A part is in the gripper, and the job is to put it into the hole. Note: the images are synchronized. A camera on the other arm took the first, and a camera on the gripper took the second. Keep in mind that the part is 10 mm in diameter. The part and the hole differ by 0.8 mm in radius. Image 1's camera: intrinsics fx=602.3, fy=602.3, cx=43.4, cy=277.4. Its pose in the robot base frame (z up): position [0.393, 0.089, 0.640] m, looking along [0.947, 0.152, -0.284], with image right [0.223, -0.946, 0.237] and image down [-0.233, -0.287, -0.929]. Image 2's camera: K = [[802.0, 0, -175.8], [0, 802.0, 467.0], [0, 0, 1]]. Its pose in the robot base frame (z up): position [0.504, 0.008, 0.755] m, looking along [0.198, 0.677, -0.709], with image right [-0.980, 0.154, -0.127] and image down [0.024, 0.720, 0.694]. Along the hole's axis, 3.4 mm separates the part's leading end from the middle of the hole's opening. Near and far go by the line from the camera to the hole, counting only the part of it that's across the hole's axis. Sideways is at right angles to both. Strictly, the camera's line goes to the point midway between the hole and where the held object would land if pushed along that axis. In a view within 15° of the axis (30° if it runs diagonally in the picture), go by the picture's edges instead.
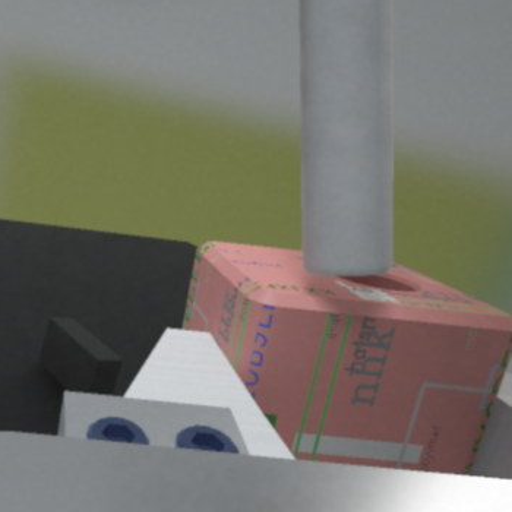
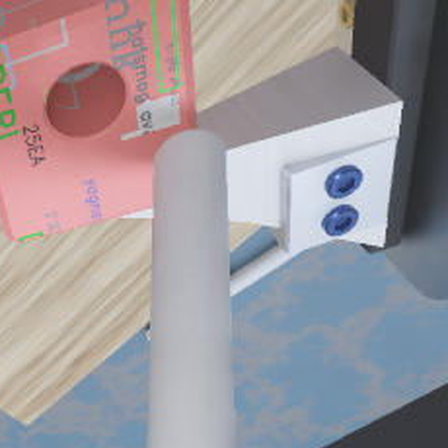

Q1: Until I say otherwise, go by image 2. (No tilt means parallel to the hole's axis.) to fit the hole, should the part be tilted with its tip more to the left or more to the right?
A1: left
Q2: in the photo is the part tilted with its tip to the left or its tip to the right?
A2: right
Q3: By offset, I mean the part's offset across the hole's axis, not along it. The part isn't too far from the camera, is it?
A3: Yes, it is.
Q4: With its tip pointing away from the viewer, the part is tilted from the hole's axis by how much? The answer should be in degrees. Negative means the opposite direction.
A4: -8
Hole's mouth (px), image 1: (372,278)
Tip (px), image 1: (346,271)
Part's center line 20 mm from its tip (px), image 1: (345,107)
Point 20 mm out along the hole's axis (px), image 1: (409,139)
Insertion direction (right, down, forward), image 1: [-0.11, 0.96, 0.28]
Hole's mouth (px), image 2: (86,103)
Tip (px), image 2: (189,153)
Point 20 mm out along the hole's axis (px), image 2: (102,177)
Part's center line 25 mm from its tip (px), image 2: (189,283)
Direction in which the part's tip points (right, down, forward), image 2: [0.19, -0.89, 0.42]
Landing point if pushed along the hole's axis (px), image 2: (185,141)
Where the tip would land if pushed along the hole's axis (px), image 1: (339,297)
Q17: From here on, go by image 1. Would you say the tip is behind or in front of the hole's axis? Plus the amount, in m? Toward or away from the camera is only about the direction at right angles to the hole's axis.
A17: 0.0170 m in front
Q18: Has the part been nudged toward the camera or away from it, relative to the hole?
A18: Toward it
